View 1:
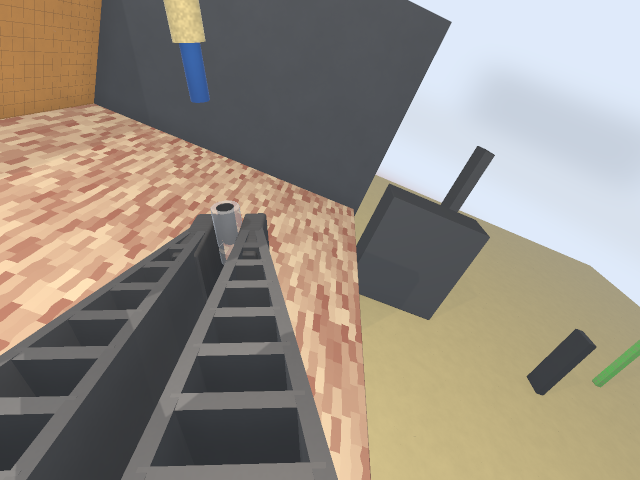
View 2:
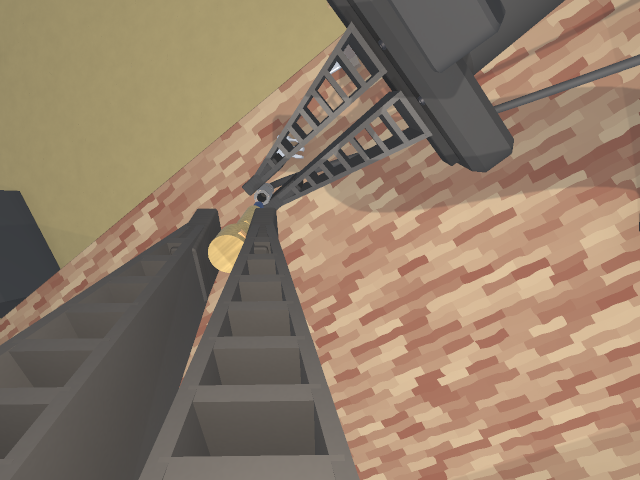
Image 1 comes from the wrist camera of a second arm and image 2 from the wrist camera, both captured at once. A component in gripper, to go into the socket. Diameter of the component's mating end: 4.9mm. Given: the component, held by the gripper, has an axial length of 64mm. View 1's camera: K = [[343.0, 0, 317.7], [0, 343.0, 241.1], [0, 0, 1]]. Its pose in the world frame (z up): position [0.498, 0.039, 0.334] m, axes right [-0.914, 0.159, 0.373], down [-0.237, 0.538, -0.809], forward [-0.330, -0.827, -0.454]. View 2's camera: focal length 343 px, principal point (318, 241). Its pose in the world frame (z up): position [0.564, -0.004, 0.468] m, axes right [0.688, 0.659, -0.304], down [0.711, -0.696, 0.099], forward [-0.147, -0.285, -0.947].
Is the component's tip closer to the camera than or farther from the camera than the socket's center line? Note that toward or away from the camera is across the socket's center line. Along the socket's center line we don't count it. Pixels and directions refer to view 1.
Closer
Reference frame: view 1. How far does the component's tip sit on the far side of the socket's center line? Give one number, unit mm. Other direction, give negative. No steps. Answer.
-5.4
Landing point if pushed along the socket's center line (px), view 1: (222, 215)
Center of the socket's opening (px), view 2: (261, 197)
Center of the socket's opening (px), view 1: (224, 207)
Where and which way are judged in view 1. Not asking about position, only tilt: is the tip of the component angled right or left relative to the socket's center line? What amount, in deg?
0°
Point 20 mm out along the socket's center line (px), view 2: (256, 205)
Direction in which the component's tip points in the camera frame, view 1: [0.01, 0.82, 0.57]
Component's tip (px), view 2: (258, 206)
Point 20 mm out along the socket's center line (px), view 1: (214, 149)
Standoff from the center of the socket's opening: 35.2 mm
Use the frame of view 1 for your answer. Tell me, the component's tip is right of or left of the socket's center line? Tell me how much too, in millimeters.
1.3 mm left
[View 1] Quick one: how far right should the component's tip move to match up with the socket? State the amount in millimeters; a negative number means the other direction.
1.3
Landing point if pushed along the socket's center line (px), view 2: (267, 191)
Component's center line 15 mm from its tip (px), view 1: (187, 34)
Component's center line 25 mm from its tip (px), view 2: (249, 220)
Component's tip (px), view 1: (200, 100)
